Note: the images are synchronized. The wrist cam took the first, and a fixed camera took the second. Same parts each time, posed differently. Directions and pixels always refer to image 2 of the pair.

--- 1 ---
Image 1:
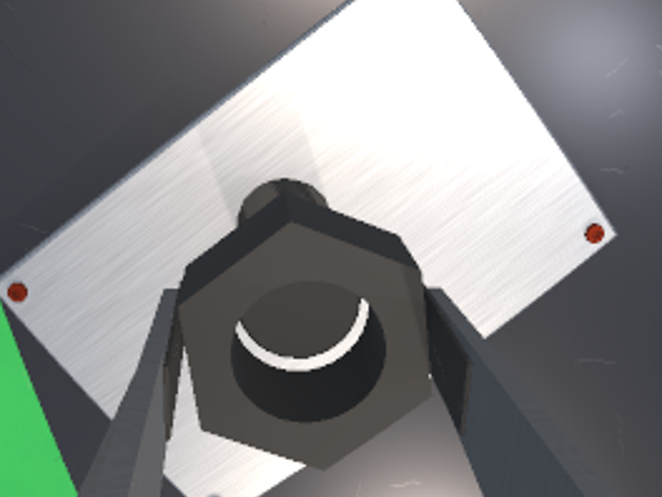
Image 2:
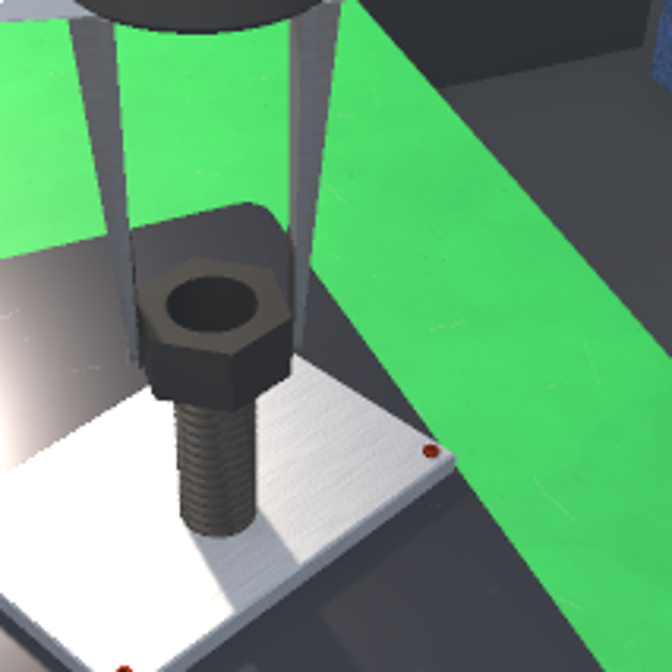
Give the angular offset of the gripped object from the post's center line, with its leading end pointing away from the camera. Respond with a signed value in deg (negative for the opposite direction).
0
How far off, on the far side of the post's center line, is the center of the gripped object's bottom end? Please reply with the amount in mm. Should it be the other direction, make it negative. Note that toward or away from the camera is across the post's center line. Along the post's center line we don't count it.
0.0
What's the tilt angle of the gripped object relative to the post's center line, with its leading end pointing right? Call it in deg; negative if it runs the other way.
0
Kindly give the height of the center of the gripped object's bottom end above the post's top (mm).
2.7

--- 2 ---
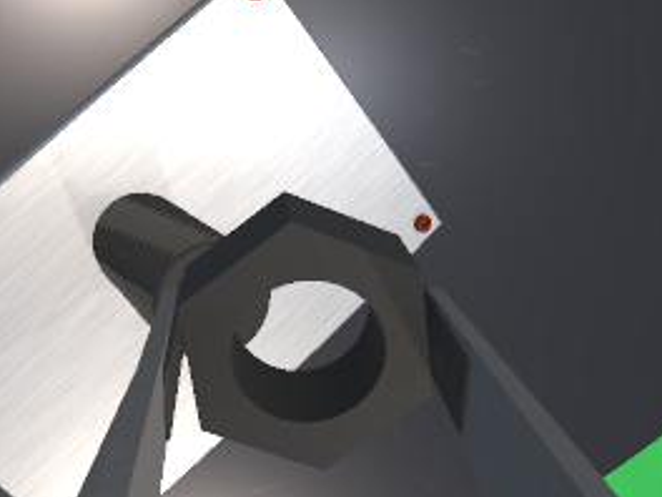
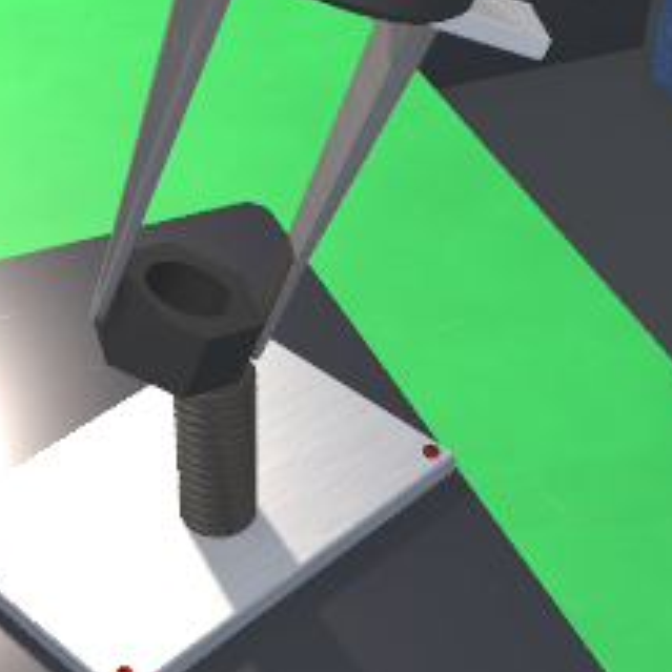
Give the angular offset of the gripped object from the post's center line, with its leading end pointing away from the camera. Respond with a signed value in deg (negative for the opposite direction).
-4
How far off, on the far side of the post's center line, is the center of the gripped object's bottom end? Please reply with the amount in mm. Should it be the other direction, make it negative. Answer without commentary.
-0.3
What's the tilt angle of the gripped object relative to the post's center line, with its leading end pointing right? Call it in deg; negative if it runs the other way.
-21
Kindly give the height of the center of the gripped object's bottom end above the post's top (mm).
8.7

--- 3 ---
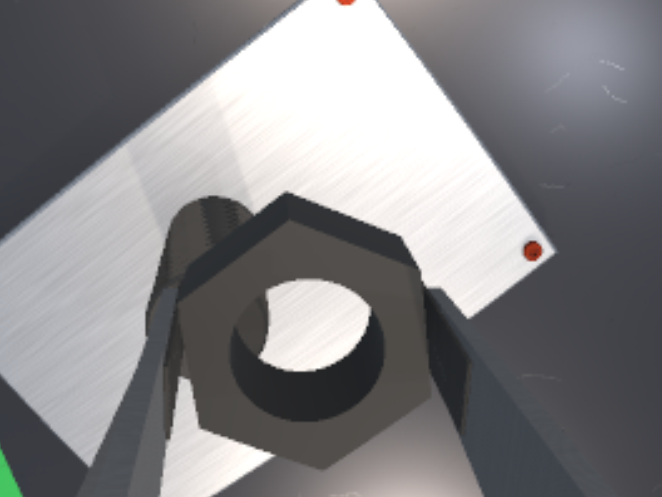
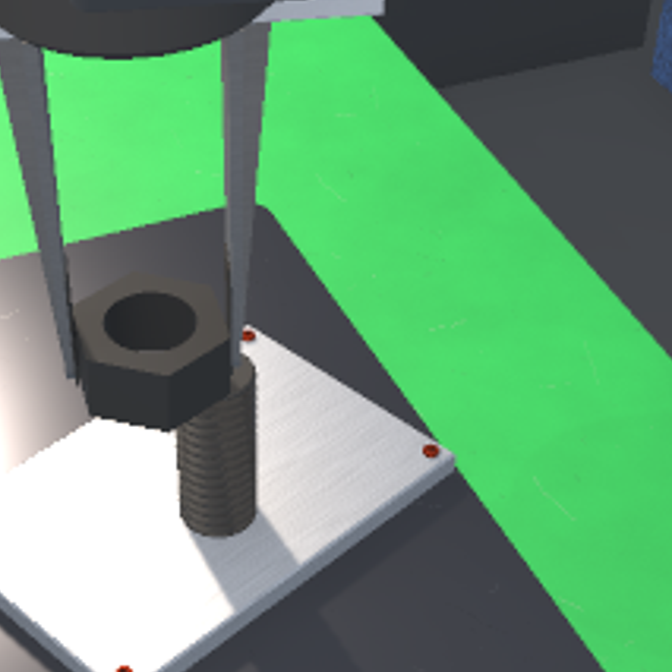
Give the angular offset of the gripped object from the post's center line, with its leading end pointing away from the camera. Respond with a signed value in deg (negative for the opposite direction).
2
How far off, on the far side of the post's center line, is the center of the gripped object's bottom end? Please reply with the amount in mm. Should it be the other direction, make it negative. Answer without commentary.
-6.1
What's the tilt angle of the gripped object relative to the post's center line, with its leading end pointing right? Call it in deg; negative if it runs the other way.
-2
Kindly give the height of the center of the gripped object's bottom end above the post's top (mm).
3.0

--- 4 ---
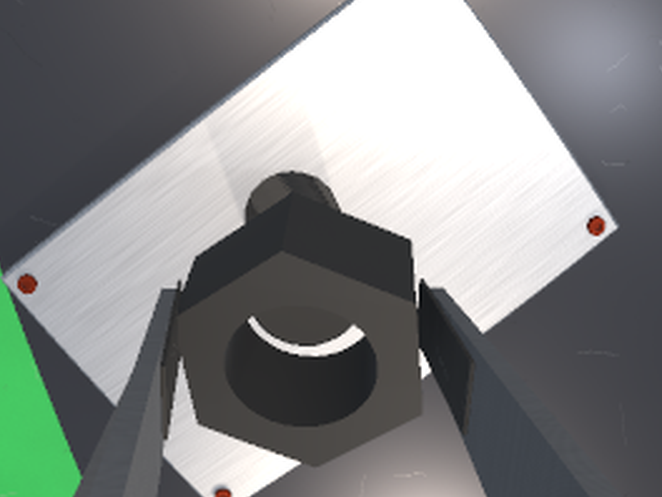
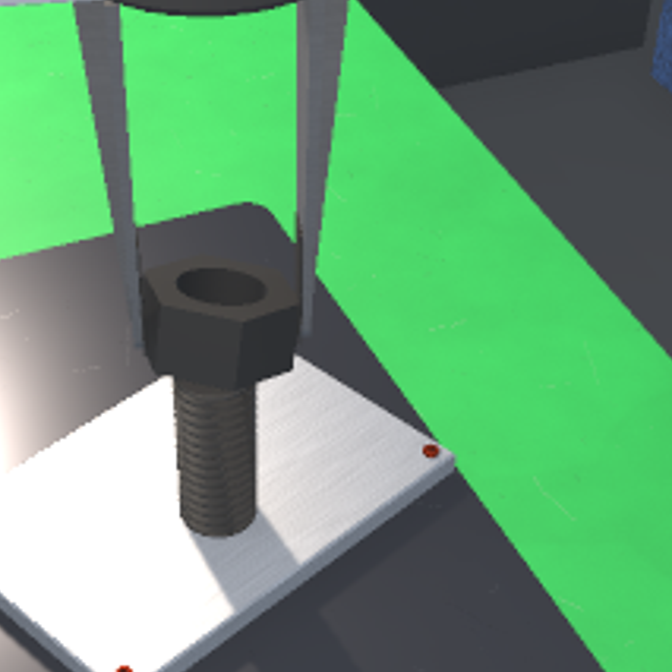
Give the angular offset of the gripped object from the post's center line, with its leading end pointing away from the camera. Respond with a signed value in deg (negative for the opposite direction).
-13
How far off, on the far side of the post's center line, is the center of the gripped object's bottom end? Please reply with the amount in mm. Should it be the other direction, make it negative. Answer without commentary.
-0.3
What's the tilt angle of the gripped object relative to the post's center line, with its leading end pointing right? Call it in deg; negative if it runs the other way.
-7
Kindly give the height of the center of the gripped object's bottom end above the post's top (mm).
5.9

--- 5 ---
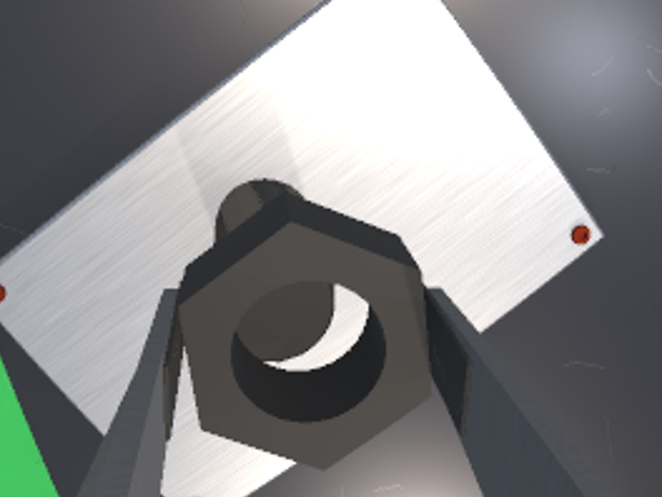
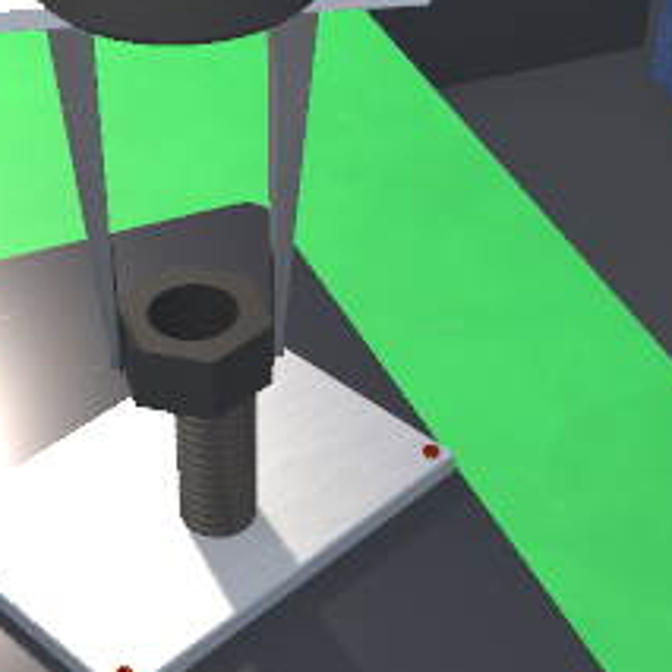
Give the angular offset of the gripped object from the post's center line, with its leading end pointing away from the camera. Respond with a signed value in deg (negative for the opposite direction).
0
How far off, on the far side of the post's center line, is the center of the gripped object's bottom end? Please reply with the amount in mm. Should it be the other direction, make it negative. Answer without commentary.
0.2
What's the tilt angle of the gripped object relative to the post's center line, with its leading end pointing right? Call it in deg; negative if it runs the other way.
0
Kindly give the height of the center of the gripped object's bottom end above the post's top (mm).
0.1

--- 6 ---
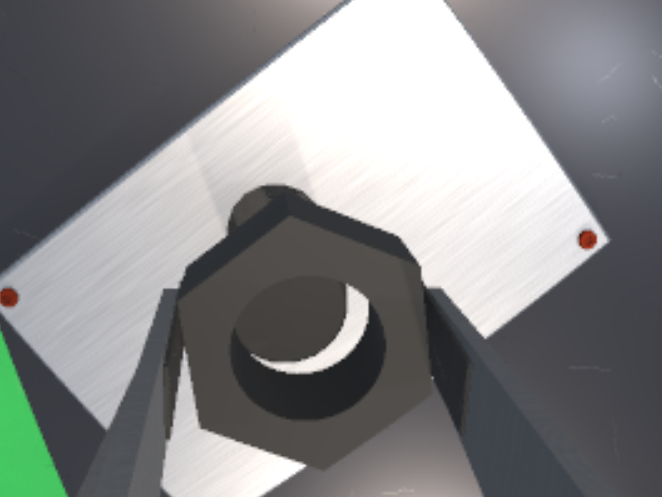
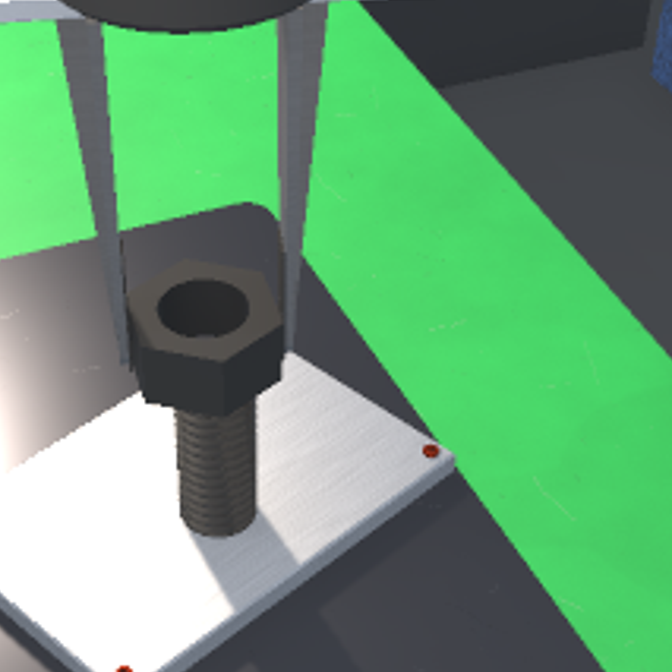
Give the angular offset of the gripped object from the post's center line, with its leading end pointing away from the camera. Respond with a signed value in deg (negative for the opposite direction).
2
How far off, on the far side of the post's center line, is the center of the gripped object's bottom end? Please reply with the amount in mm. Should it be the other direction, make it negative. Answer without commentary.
-0.4
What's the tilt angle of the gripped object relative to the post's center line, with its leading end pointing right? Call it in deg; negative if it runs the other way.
-1
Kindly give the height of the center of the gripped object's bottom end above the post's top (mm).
2.2
